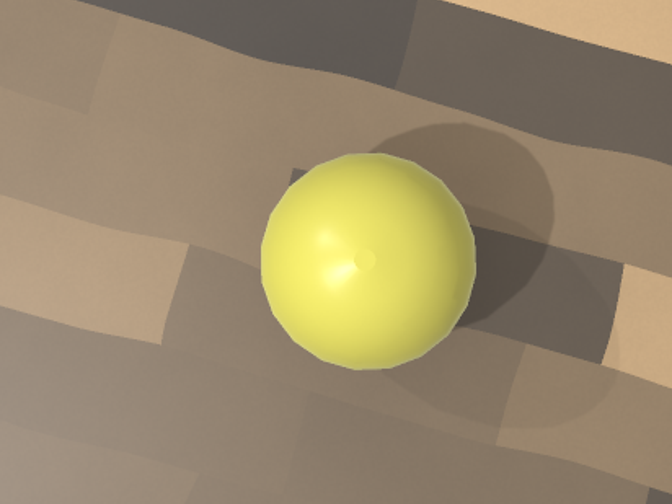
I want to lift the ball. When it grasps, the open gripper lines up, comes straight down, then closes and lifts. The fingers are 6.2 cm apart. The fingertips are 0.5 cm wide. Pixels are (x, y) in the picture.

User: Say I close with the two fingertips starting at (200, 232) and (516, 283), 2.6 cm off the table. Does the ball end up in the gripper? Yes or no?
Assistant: Yes
